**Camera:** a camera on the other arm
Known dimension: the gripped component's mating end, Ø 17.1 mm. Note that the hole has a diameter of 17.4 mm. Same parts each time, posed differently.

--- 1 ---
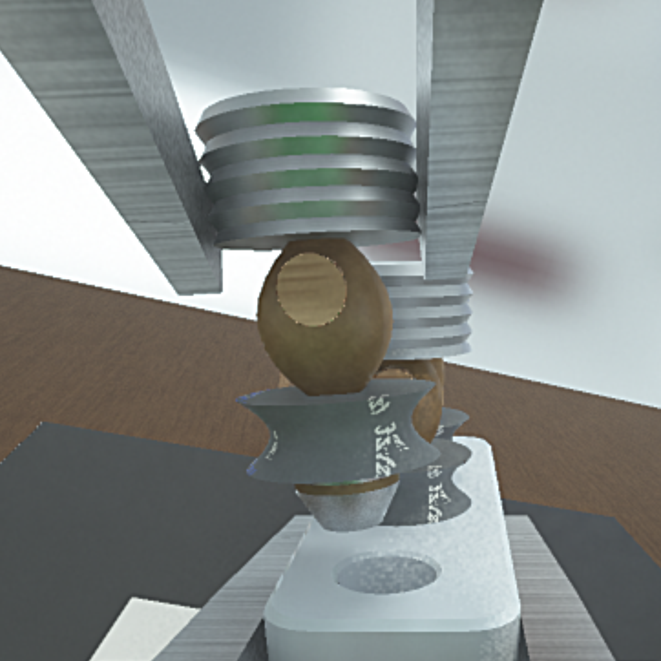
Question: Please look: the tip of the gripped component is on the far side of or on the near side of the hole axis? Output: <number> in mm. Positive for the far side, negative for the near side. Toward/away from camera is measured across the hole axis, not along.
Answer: -1
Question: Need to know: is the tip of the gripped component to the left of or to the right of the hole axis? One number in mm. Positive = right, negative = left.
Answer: -6
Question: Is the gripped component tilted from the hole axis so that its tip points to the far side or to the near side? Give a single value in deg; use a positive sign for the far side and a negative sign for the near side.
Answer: -3.7
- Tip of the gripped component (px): (352, 522)

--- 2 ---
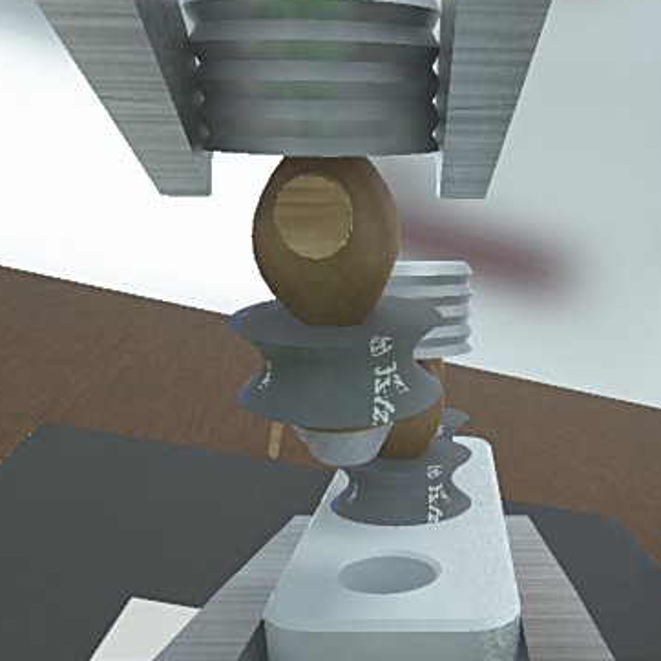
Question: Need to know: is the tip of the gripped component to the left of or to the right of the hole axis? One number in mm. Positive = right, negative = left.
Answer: -6
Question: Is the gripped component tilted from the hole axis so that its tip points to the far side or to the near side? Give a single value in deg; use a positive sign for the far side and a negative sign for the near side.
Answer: 9.6
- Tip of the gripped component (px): (345, 452)

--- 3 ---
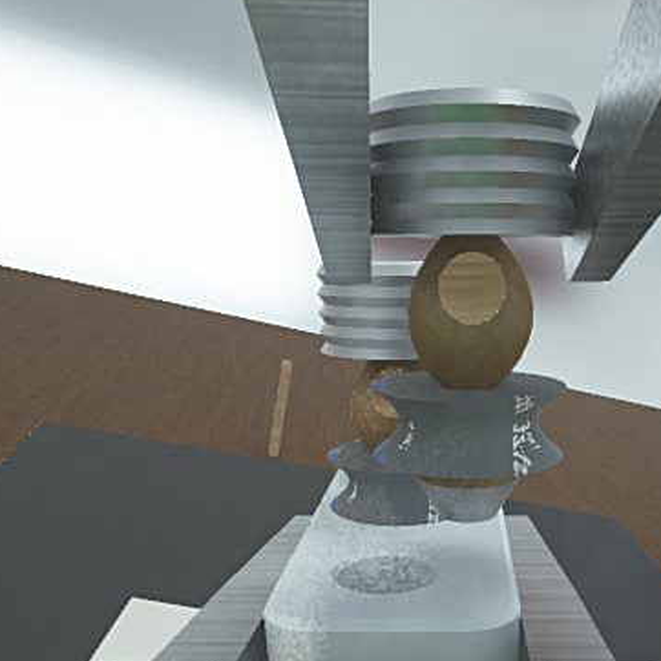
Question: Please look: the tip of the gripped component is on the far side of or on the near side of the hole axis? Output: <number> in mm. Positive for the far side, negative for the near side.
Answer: 1
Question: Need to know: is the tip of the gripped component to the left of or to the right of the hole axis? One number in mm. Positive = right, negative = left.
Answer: 14
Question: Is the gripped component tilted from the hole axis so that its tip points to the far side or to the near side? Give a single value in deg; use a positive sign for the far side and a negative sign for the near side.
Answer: 0.0
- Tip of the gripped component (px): (467, 512)

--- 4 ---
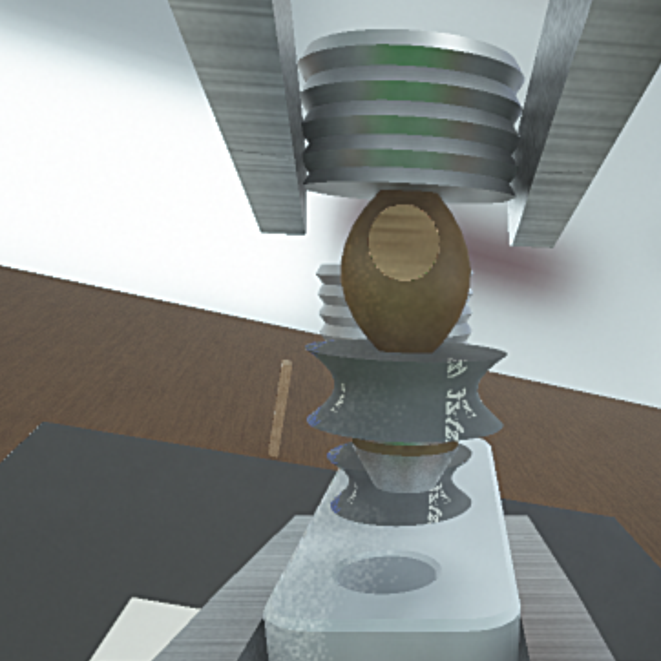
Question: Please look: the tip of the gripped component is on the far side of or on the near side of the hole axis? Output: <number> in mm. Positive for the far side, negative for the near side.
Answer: -1
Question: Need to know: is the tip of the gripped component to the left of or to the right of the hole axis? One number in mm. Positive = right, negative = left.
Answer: 3
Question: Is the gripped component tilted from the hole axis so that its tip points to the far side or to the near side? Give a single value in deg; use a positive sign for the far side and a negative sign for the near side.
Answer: -0.7
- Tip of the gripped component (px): (404, 484)

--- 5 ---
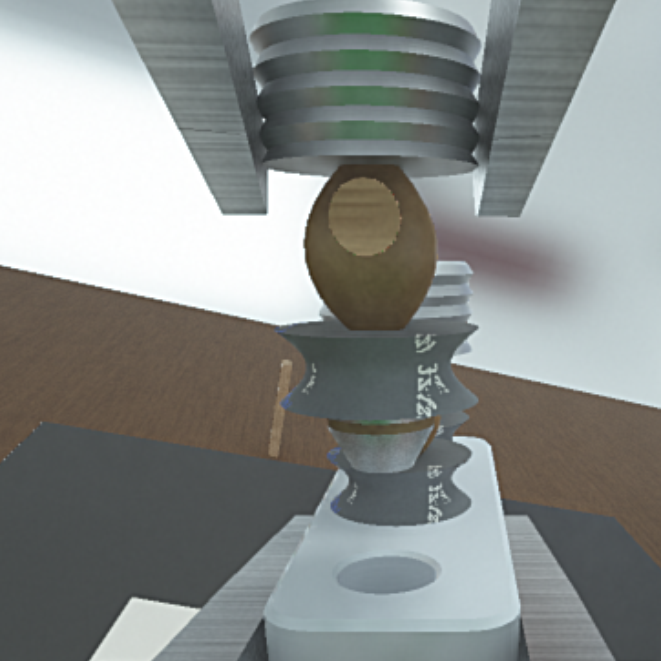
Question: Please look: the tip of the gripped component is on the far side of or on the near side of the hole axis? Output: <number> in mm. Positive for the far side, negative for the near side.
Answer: 0
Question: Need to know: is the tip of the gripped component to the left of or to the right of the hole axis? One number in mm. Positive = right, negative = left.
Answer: 0
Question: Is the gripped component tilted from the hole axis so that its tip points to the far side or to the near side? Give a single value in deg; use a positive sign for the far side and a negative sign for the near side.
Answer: 0.0
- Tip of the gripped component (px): (382, 464)
